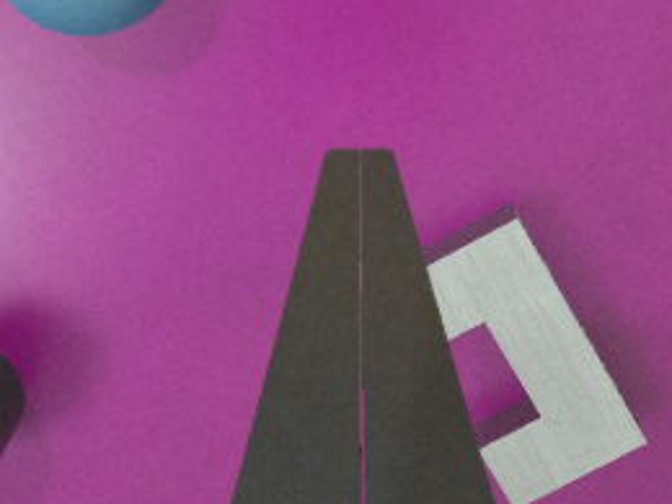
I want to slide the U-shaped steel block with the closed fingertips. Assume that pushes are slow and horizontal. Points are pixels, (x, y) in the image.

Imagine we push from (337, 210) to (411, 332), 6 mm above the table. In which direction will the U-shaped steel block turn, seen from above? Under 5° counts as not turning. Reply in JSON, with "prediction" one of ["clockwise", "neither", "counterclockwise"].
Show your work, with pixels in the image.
In the image, it goes mostly down.
The center of mass is at (522, 352).
The push's line passes left of the center of mass.
Pushing down, left of the center of mass, turns it counterclockwise.
Answer: {"prediction": "counterclockwise"}
